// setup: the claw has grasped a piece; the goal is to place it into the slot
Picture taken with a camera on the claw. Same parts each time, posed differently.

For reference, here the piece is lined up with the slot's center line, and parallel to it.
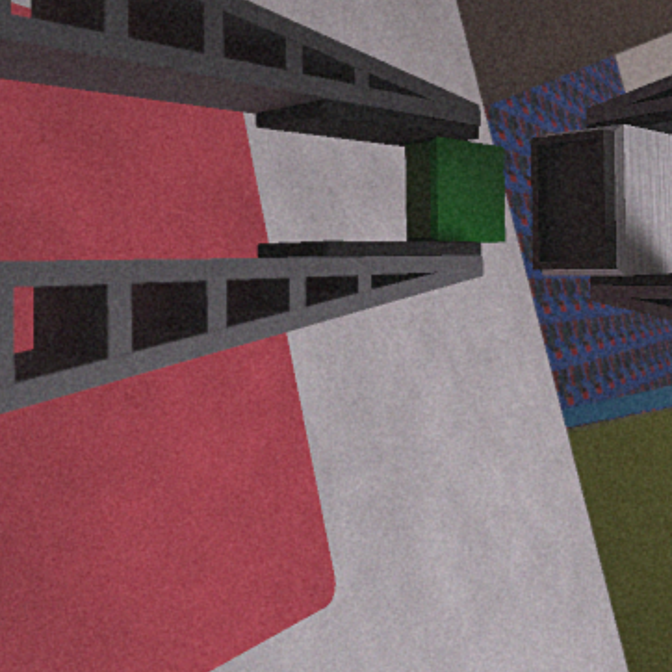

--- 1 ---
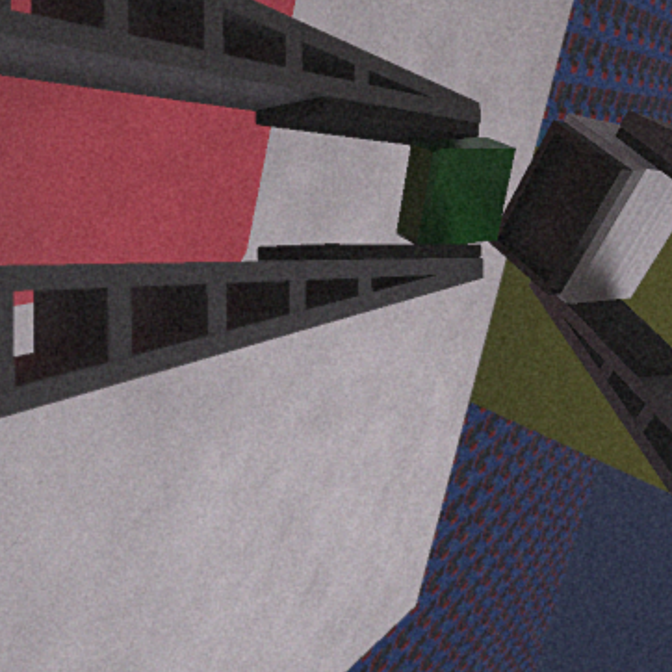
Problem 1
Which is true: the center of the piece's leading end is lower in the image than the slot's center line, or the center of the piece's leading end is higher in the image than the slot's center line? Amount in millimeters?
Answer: 3.0 mm higher

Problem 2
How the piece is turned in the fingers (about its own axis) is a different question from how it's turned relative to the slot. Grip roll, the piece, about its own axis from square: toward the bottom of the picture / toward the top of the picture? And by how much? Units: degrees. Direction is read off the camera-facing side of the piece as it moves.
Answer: 22° down

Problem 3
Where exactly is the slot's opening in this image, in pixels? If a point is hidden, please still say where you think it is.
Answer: (550,207)

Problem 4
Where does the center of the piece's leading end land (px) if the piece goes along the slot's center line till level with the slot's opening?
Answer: (532,191)

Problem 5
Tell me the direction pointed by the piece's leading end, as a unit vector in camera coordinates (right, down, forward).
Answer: [0.70, -0.09, 0.71]

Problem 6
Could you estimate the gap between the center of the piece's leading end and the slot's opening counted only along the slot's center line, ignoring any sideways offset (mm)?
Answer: 12.4

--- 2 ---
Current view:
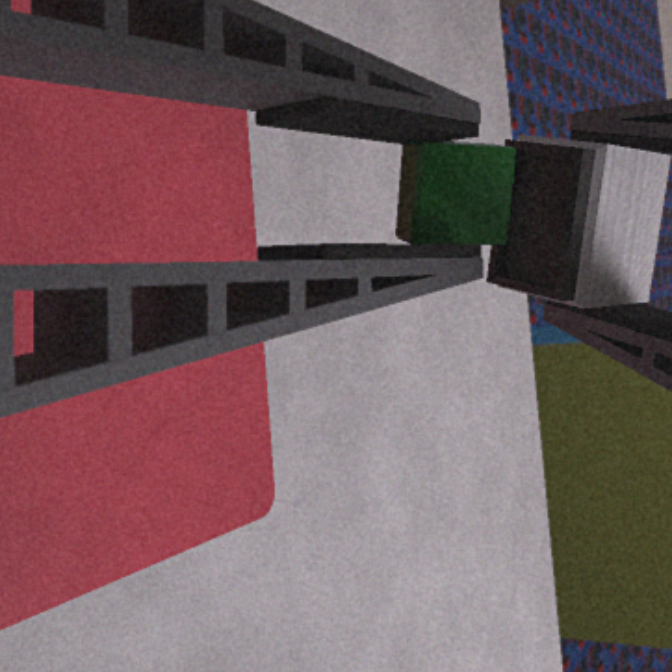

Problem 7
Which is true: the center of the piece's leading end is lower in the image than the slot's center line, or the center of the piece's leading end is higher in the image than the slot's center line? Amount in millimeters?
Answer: 4.4 mm higher

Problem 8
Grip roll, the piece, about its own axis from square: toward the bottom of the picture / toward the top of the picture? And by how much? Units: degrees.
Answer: 12° down

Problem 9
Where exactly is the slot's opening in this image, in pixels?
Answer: (532,218)

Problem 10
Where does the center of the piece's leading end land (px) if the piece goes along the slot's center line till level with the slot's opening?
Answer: (530,196)

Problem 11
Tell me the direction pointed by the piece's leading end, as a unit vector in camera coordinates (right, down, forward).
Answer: [0.83, -0.01, 0.55]

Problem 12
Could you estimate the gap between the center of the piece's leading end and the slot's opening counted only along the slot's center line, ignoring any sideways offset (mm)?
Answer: 9.0

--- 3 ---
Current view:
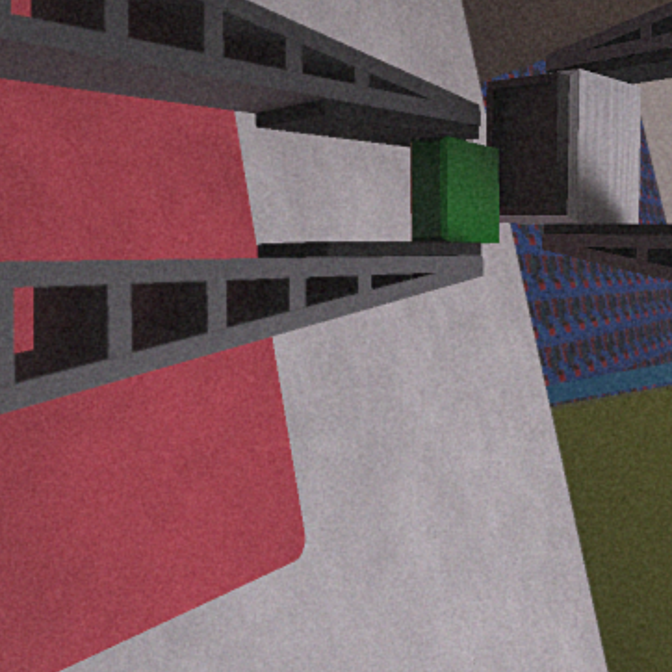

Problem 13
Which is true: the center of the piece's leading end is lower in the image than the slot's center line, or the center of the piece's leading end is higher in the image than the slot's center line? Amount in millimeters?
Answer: 11.3 mm lower

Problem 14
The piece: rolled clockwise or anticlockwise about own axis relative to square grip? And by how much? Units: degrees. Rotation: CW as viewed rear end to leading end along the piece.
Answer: 0°

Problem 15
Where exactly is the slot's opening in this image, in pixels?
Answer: (520,146)

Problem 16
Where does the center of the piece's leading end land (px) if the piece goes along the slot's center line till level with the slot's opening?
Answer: (536,200)

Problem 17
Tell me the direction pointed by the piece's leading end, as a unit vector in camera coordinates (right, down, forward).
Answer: [0.49, 0.01, 0.87]

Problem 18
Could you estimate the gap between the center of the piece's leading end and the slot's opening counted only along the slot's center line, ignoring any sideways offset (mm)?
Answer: 17.8
